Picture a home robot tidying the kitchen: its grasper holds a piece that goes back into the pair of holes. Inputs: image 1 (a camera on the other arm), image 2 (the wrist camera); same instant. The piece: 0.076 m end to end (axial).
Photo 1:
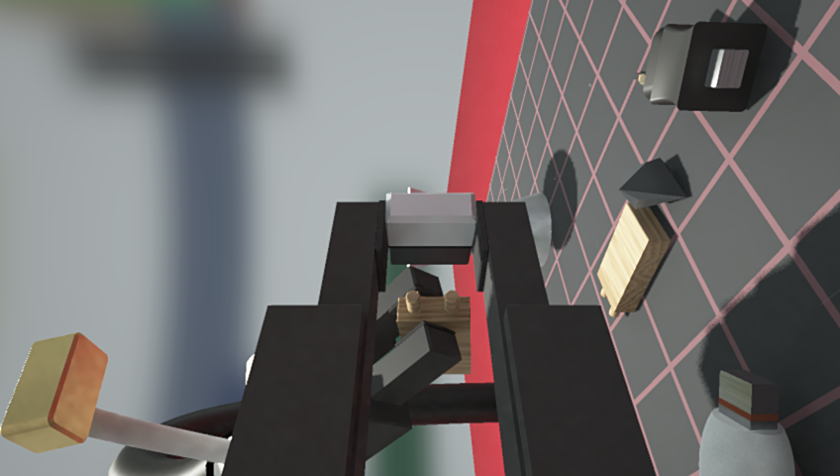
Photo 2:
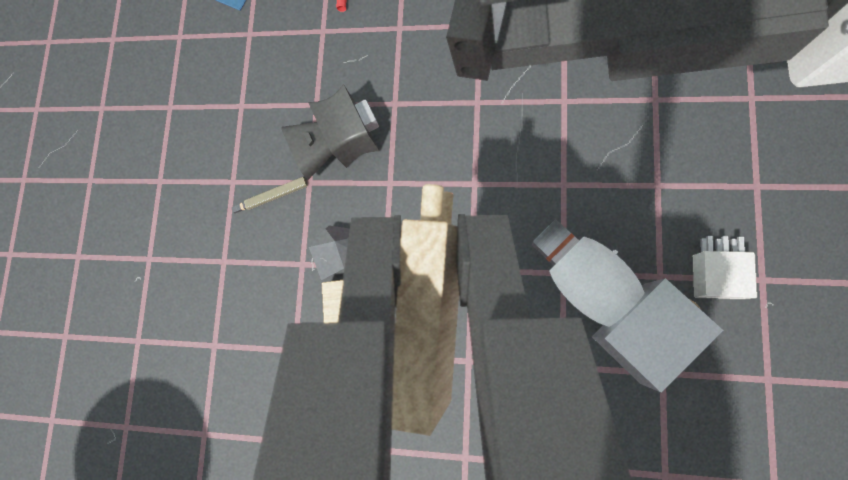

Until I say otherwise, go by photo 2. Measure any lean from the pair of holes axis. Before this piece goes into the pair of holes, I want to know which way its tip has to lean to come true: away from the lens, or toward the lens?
Away from the lens
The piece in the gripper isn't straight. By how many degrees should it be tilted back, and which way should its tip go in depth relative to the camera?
3°, tip away from the camera
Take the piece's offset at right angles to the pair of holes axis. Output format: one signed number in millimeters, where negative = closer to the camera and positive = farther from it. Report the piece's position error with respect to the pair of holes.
2.0
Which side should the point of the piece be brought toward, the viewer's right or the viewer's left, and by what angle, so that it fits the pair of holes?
The viewer's right, 9°
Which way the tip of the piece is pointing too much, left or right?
It points too much to the left.
